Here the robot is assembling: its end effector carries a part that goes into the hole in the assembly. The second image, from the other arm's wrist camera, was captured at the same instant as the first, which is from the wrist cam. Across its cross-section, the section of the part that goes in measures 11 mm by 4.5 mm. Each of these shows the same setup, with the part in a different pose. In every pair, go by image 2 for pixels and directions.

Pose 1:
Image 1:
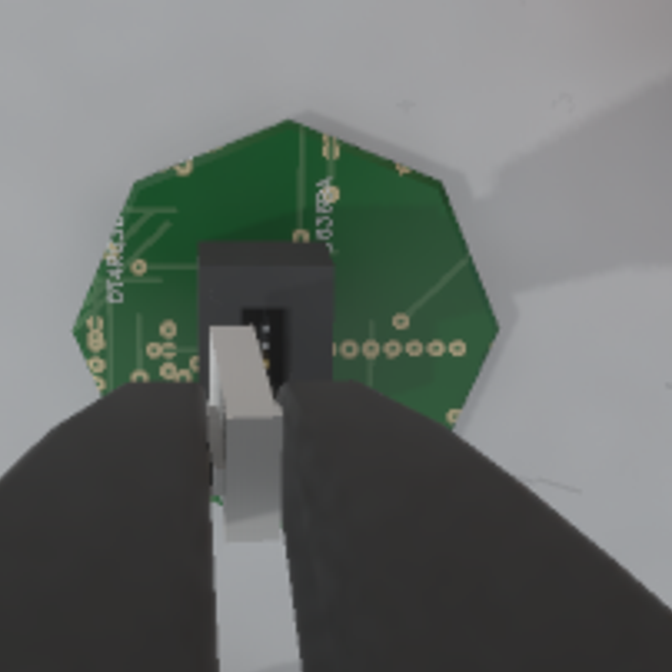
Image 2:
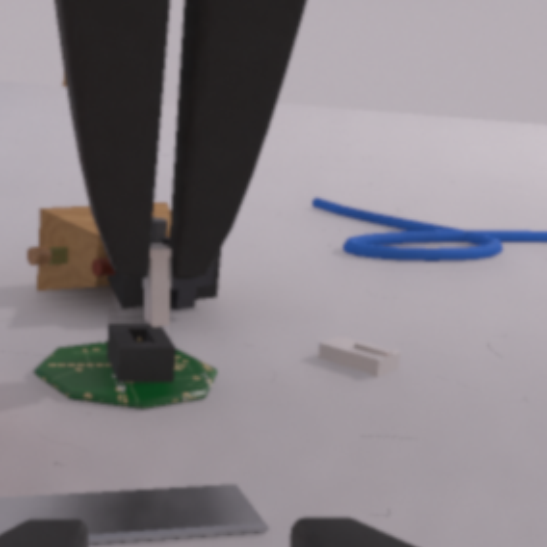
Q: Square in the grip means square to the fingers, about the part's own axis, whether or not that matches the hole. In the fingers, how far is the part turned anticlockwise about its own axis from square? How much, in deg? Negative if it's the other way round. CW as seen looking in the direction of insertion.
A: 0
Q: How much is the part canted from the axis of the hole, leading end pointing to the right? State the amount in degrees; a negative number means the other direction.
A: 5
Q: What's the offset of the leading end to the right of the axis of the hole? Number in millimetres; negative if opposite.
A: 3.8
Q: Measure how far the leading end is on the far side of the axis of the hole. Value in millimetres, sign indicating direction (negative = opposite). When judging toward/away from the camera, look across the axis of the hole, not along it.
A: 0.8
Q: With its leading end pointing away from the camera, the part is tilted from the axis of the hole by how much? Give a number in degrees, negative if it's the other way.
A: -5
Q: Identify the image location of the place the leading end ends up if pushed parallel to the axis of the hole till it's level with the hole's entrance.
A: (156, 335)
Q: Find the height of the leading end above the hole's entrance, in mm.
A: 3.4 mm

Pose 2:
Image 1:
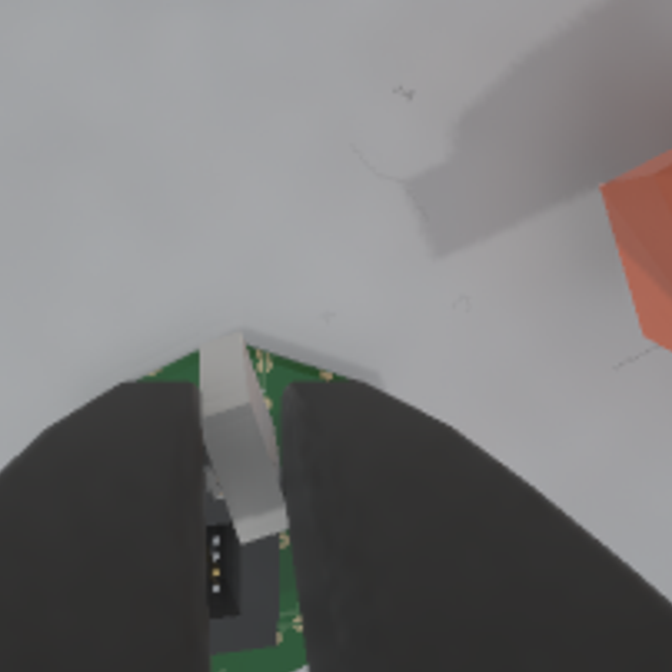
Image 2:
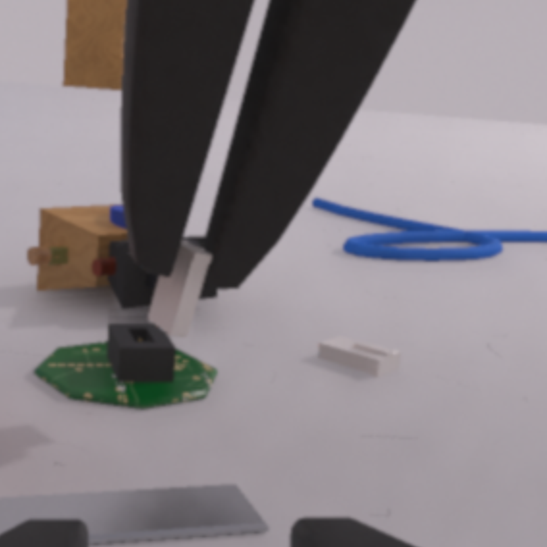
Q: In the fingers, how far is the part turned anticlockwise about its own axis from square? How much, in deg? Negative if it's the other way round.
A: 19
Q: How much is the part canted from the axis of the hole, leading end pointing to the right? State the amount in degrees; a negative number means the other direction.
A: -11
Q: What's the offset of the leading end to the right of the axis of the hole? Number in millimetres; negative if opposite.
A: 6.1
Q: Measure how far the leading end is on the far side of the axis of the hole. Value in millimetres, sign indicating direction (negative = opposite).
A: -26.2
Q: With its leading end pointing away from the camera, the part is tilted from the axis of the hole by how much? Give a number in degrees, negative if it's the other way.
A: -2
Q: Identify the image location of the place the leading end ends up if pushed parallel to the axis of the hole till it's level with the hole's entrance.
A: (163, 370)
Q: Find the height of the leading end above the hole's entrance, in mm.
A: 10.1 mm

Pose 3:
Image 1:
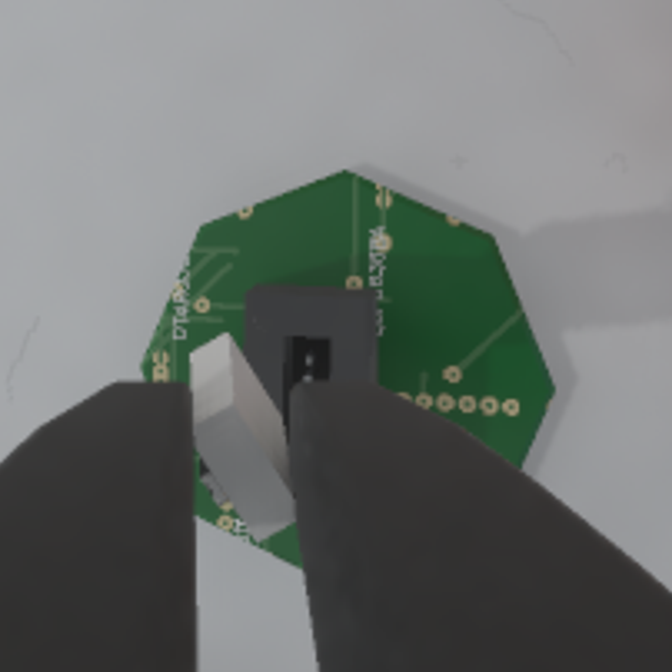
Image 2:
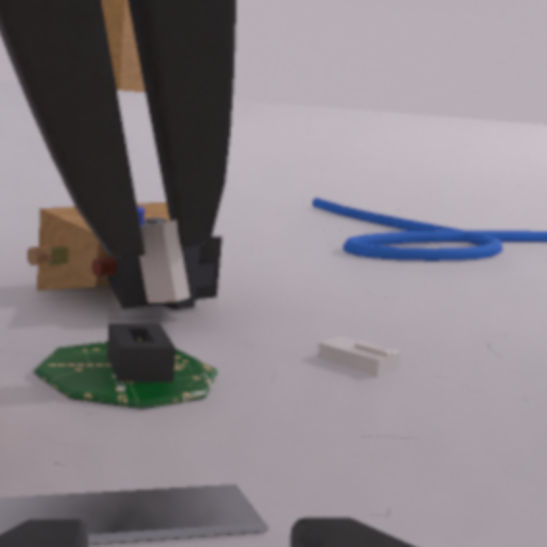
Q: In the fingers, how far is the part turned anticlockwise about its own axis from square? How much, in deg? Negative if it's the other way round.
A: 31
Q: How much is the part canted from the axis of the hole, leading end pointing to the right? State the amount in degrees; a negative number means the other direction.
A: 14
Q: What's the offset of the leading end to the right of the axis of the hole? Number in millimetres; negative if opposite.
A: 6.4
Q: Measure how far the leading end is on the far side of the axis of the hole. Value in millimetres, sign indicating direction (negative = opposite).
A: -0.9
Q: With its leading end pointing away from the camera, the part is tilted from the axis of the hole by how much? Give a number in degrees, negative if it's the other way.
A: -9
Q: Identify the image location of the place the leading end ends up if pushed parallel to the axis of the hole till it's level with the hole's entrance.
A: (166, 338)
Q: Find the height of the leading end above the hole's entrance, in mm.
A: 10.0 mm

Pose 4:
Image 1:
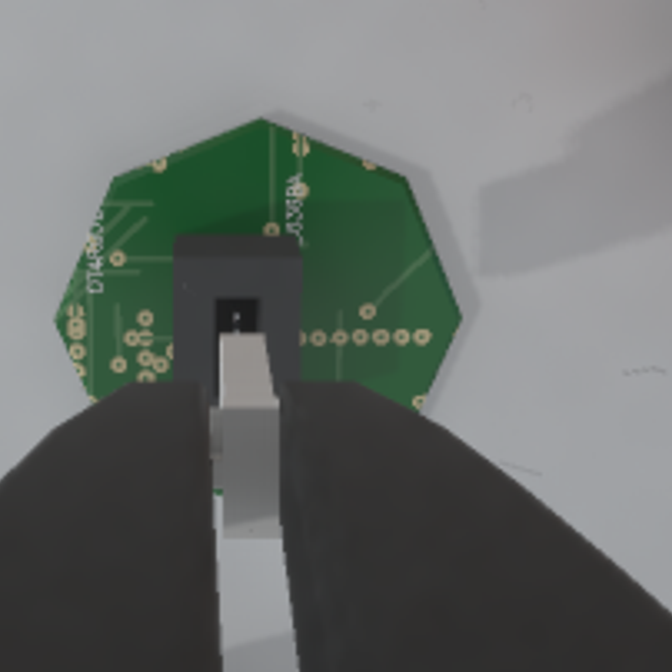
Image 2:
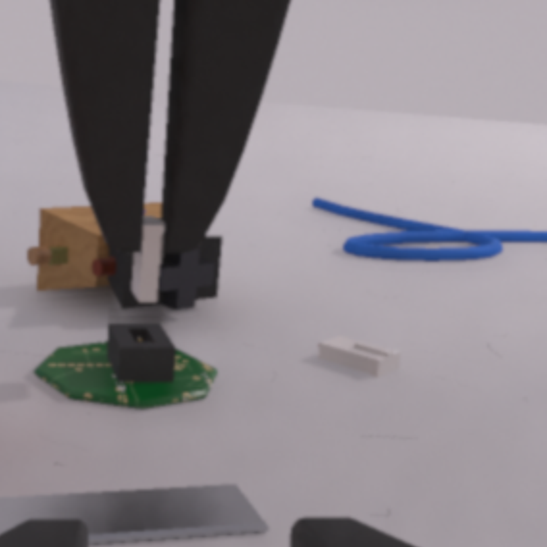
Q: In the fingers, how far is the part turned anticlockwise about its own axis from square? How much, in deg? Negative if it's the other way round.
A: 0
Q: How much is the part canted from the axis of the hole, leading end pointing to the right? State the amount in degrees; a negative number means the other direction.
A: 0
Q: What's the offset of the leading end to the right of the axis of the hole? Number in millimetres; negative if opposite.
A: 0.0
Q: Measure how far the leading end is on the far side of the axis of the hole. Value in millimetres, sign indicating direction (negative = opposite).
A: 0.0
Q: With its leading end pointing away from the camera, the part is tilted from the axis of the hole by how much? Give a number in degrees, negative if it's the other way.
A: 0
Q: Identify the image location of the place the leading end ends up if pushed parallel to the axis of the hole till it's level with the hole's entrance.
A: (141, 335)
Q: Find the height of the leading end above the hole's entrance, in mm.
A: 10.3 mm

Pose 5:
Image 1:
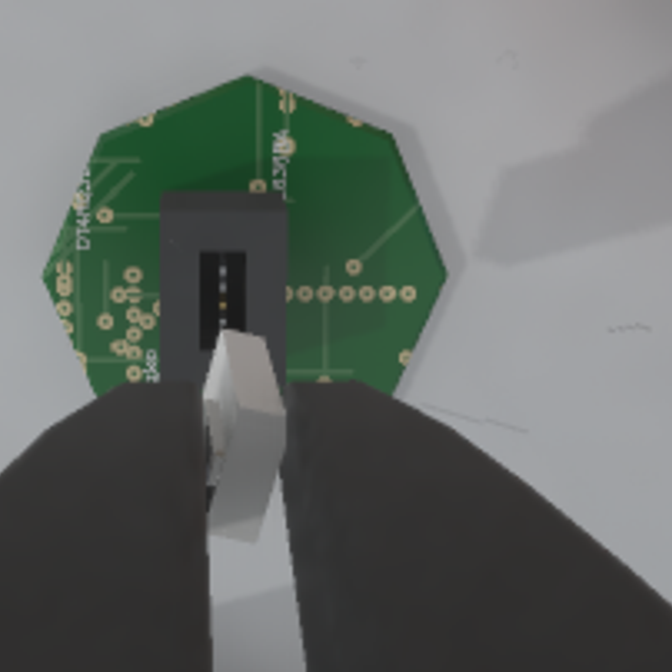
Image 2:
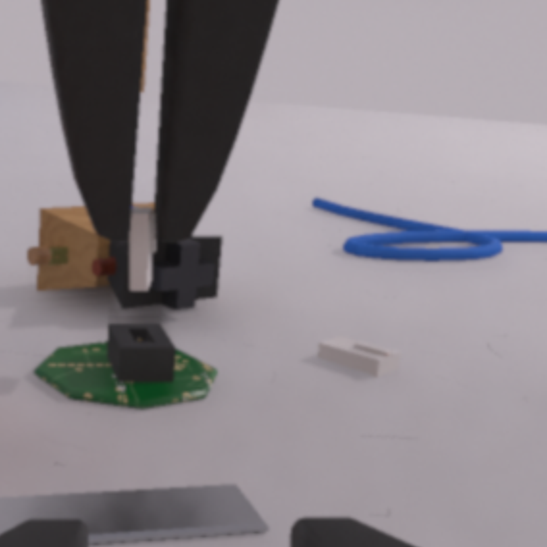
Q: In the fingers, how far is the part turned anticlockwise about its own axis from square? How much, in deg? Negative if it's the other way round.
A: -15
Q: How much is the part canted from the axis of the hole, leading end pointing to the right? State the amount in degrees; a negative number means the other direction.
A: 4
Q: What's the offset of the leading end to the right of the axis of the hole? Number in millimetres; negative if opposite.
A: -1.0
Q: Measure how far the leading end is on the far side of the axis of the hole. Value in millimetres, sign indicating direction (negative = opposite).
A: 4.3
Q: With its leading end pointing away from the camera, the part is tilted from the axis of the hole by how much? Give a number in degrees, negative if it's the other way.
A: -1
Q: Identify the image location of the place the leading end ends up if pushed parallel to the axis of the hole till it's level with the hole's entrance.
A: (137, 330)
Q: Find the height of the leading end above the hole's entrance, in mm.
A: 12.0 mm

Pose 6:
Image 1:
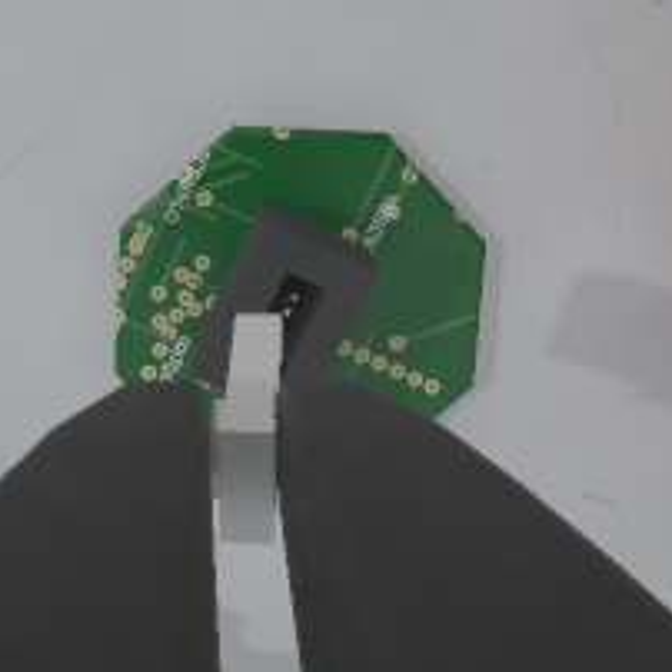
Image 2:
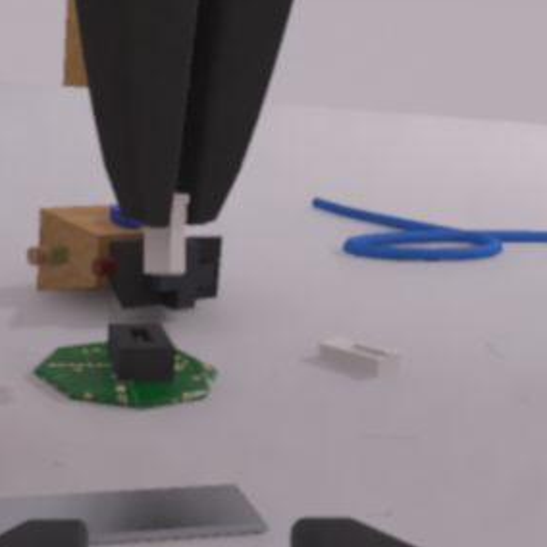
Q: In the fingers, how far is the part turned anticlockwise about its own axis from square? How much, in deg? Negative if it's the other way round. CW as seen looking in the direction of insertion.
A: 1
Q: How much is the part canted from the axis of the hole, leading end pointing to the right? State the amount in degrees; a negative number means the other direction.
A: 3
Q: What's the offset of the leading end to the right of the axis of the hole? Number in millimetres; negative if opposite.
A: 4.7
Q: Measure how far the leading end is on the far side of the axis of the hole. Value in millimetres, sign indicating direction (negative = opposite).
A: 0.3
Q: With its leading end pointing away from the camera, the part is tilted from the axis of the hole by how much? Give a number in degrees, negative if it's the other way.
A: -14
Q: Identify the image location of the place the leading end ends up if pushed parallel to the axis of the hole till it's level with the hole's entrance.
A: (159, 336)
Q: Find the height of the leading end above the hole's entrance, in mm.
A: 16.6 mm
